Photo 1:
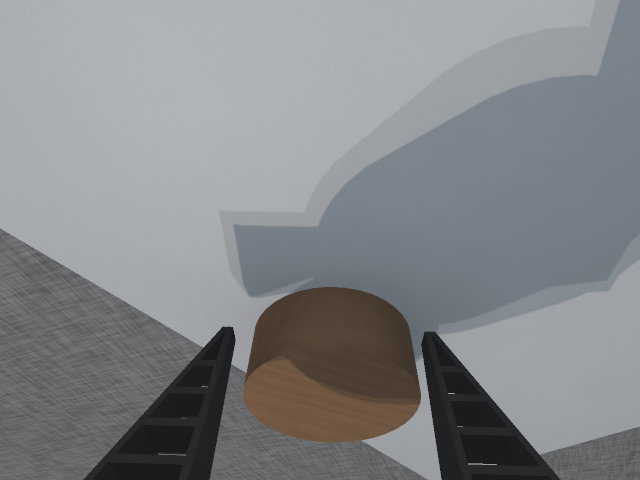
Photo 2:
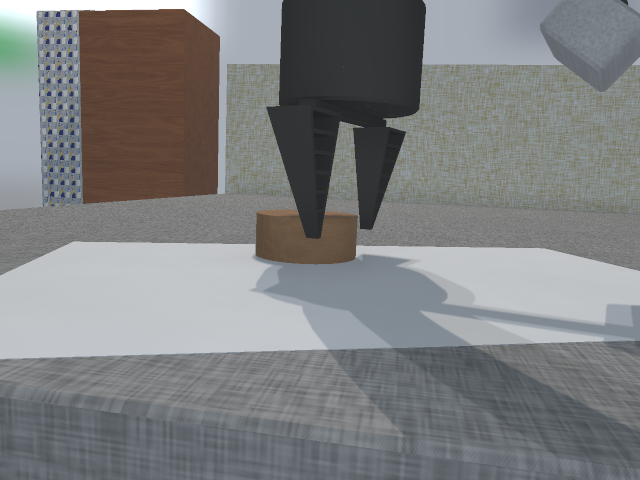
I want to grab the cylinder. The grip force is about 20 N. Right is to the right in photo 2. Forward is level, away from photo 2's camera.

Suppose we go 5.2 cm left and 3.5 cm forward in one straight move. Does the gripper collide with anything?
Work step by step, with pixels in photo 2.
Path of the gripper's tip: [342, 233] to [263, 223]
Height above the table: 1.6 cm to 1.6 cm
After 1.0 cm, a finger hits the cylinder at [293, 217].
Answer: Yes
